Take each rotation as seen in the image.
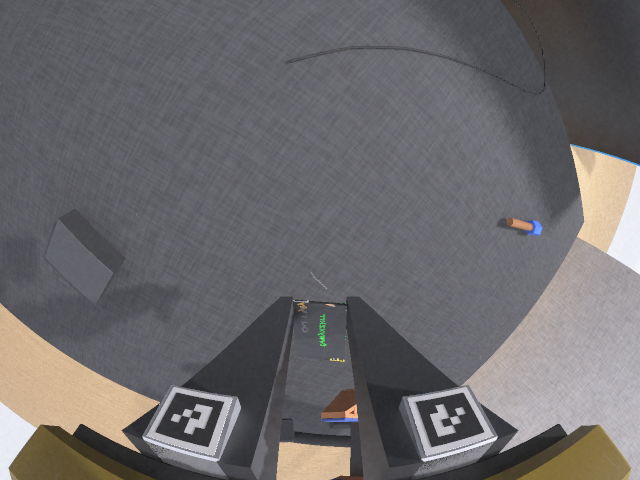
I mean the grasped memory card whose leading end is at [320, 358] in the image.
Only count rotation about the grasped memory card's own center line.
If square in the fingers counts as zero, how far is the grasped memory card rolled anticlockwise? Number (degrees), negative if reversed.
-10.0
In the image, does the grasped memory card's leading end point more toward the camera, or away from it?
away
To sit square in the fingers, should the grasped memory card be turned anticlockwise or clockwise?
anticlockwise
